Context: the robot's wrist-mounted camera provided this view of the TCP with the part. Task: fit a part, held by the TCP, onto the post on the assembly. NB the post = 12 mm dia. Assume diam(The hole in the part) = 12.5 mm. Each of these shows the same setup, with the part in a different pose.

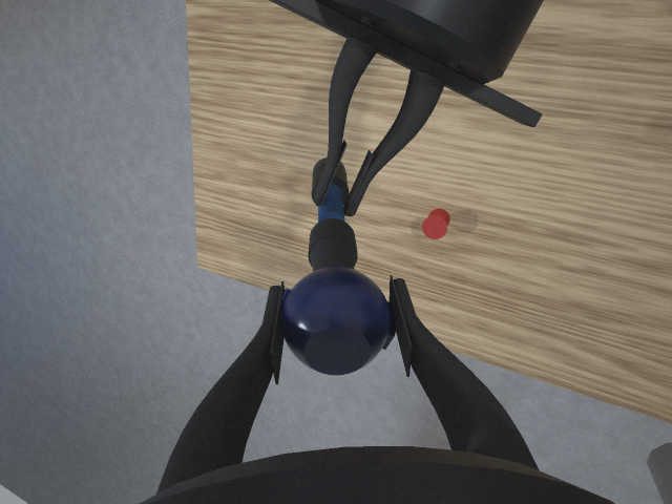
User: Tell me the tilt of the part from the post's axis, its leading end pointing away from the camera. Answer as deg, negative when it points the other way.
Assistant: 0
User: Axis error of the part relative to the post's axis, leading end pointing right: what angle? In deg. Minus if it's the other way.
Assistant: 0
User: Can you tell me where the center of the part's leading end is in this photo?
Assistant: (332, 238)

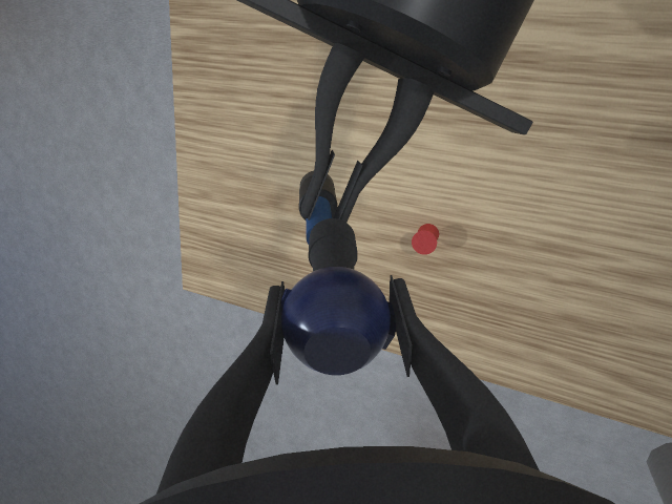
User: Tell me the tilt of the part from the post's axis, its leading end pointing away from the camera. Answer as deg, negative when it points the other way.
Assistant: -3
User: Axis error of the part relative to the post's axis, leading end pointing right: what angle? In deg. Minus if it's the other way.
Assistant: 2
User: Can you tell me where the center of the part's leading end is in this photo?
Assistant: (332, 238)

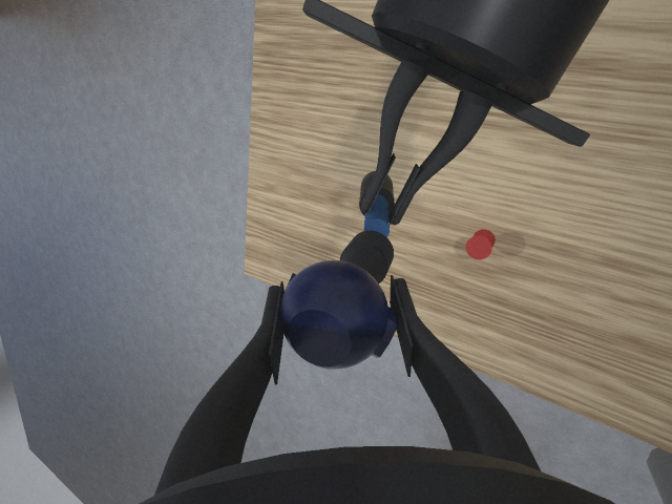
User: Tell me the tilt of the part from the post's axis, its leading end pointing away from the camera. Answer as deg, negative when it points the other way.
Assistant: 5
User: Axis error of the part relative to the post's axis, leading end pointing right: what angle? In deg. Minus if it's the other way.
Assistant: 12
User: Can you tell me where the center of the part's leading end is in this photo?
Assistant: (371, 251)

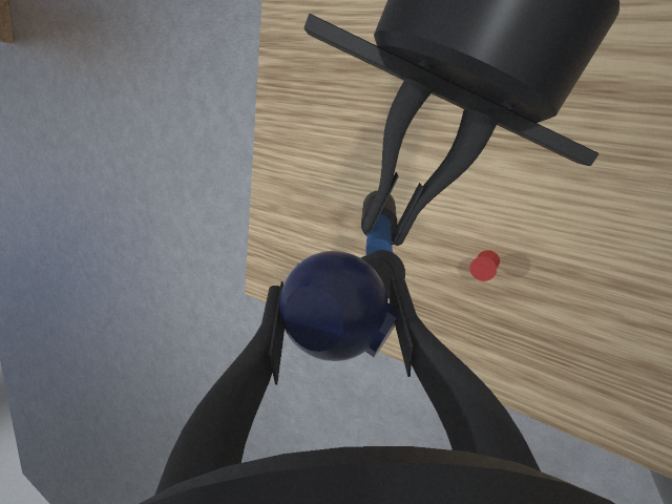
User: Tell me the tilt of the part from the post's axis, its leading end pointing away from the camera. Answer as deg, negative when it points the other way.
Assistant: 16
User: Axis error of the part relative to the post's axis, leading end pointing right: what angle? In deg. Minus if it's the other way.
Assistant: 17
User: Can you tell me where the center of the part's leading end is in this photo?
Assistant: (383, 272)

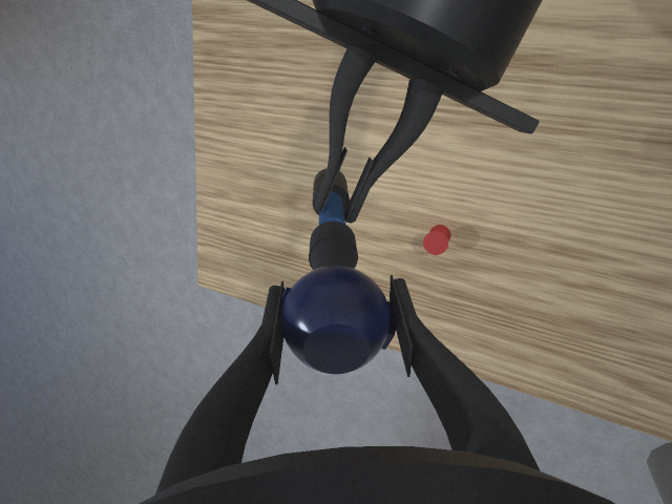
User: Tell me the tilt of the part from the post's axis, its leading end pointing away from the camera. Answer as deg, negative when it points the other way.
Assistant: -2
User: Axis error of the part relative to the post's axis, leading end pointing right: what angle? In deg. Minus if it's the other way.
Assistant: 0
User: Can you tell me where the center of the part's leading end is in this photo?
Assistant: (332, 241)

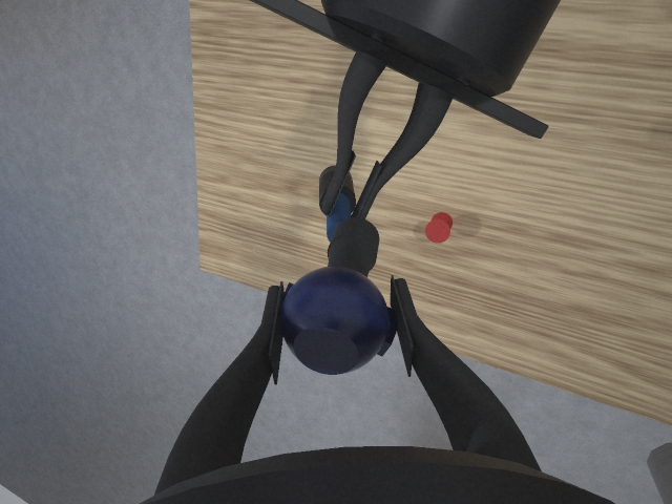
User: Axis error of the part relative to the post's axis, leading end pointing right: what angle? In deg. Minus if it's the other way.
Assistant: 12
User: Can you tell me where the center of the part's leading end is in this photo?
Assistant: (356, 237)

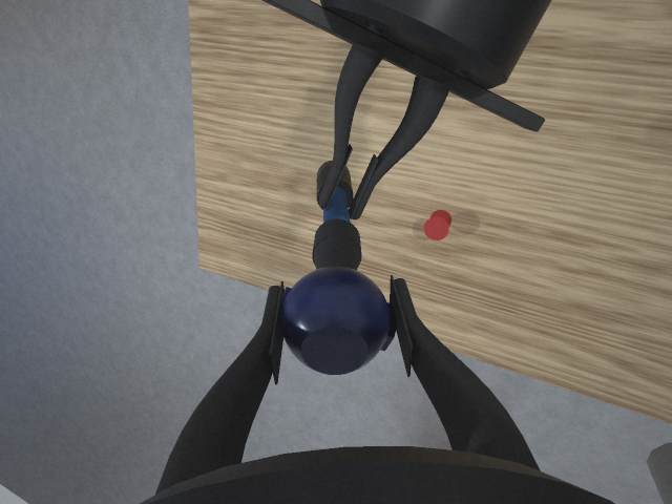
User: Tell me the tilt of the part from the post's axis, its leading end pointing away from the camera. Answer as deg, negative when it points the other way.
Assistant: 1
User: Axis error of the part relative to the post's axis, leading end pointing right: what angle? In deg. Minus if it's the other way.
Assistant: 3
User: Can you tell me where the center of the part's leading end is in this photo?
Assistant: (337, 239)

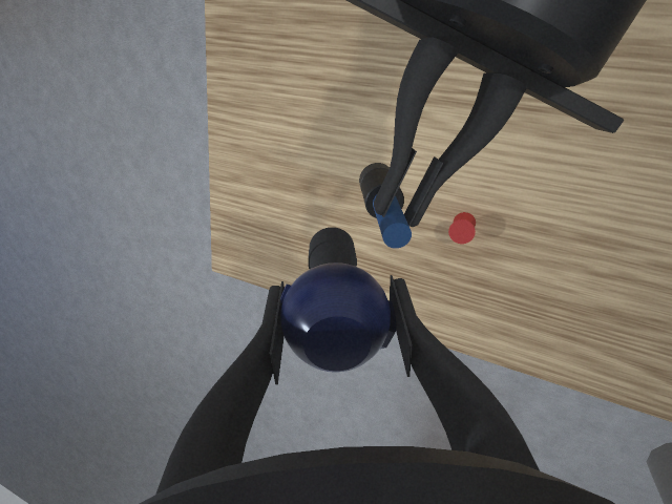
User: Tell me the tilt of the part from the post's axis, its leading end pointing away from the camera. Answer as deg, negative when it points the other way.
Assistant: 6
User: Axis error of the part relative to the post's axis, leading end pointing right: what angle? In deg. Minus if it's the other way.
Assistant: -2
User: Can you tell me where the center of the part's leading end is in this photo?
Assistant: (331, 248)
